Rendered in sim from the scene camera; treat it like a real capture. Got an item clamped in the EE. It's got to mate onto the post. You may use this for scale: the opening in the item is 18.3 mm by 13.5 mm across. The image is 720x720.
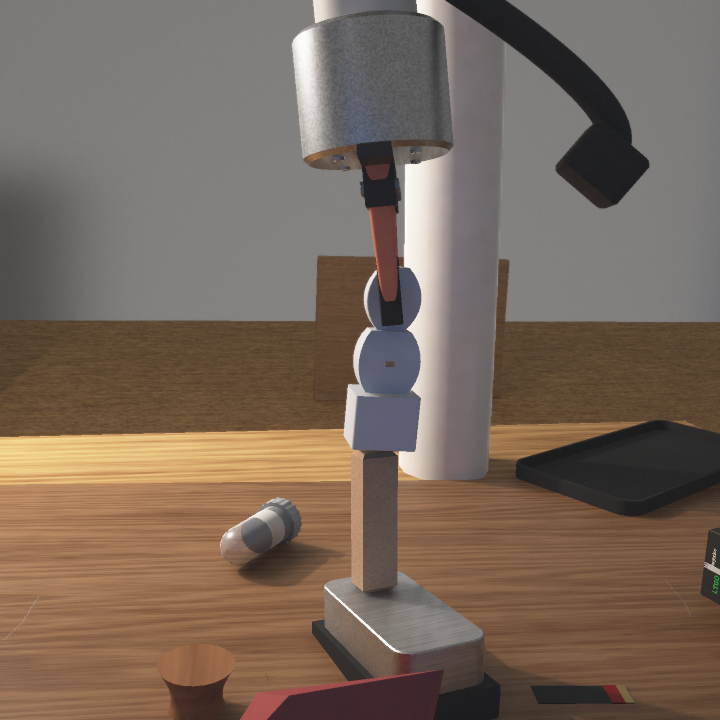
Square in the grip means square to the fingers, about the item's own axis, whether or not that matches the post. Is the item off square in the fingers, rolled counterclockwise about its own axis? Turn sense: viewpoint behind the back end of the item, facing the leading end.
yes
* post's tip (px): (374, 450)
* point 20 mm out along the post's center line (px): (374, 408)

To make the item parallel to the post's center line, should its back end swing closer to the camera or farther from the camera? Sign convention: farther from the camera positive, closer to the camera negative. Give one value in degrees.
3

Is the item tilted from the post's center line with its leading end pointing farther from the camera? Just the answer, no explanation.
yes

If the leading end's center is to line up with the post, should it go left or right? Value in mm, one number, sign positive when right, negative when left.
-2

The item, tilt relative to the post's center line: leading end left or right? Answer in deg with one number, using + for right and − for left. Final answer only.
-5

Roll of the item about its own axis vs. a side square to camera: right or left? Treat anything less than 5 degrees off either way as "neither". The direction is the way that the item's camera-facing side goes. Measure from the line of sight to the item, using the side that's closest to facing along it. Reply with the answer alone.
right
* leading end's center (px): (378, 443)
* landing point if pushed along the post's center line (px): (378, 451)
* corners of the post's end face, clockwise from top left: (356, 449), (383, 447), (392, 451), (364, 453)
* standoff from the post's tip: 4 mm
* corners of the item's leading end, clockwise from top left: (342, 435), (403, 437), (416, 452), (351, 449)

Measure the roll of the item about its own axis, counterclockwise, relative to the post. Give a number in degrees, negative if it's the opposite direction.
-14

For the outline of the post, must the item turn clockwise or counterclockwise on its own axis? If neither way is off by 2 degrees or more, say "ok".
counterclockwise
